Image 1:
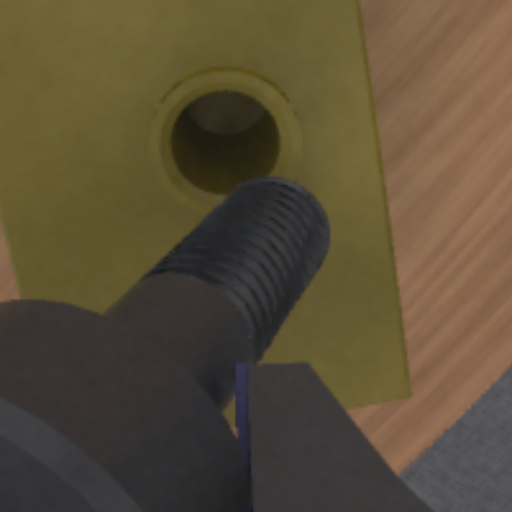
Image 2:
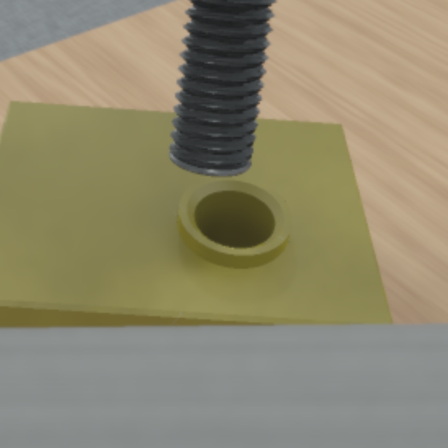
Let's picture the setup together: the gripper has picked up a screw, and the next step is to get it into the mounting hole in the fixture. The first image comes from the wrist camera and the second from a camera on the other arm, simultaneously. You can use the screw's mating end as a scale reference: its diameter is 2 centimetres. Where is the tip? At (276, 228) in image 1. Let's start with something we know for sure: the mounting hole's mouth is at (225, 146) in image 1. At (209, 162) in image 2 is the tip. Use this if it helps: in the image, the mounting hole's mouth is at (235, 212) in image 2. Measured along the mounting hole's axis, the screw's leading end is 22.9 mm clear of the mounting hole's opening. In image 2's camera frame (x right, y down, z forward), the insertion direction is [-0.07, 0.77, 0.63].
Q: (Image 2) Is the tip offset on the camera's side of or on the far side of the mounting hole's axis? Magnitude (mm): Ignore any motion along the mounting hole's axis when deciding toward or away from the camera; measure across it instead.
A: 9 mm to the camera's side
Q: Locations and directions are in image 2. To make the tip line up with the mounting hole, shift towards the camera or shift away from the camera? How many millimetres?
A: 9 mm away
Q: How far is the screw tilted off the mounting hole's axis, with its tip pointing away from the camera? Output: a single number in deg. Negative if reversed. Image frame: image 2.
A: -20
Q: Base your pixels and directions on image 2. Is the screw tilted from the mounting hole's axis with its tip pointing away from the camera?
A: no
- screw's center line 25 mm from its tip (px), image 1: (225, 289)
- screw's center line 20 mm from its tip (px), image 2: (220, 79)
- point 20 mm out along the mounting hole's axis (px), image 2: (246, 154)
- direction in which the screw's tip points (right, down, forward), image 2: [-0.10, 0.94, 0.33]
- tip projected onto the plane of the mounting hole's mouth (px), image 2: (199, 230)
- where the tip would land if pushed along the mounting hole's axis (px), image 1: (270, 186)
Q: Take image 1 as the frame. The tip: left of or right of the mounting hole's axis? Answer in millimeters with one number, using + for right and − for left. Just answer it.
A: 8
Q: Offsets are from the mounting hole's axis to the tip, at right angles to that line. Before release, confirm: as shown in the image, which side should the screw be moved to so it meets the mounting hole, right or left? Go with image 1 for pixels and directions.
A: Left
